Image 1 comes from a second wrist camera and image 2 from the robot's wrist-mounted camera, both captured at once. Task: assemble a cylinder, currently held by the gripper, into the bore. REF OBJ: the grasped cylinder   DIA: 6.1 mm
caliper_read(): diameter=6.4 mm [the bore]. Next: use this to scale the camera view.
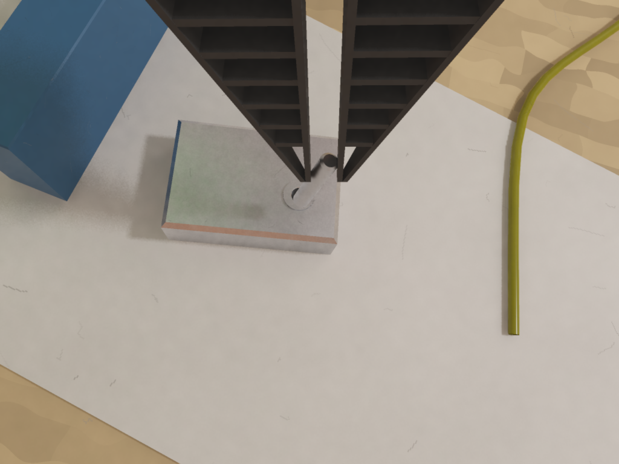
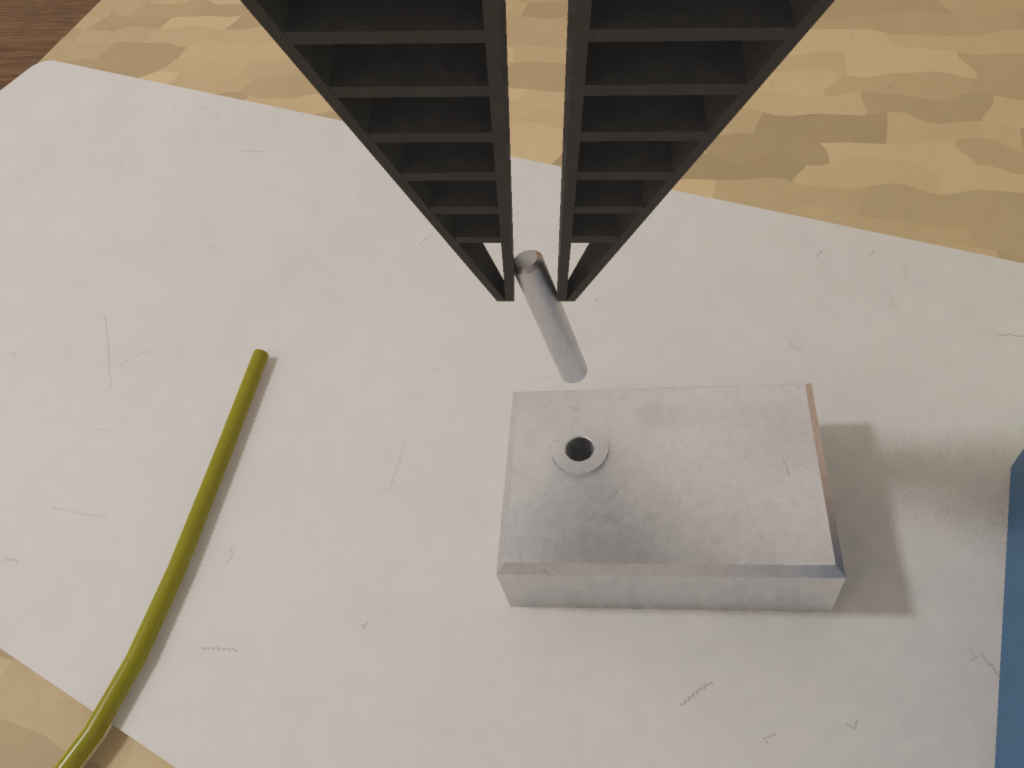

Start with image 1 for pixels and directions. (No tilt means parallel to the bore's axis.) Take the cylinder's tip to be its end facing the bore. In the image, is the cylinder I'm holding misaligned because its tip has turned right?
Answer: No

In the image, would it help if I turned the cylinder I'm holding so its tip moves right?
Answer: Yes

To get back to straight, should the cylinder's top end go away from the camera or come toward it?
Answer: Toward

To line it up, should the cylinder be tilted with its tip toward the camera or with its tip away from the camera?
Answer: Tilt it 2° with its tip away from the camera.

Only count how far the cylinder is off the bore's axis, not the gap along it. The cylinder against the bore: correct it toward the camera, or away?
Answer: away
